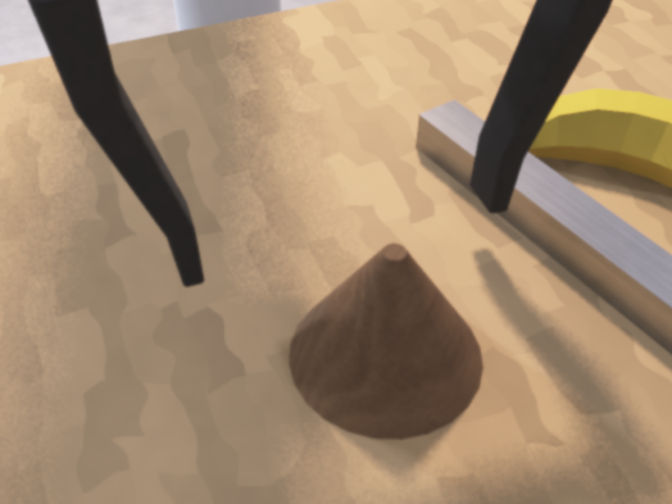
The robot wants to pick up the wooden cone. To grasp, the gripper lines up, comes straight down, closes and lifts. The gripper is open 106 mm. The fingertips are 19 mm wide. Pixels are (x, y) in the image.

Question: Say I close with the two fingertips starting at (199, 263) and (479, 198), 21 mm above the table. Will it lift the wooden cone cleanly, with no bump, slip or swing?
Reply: No.
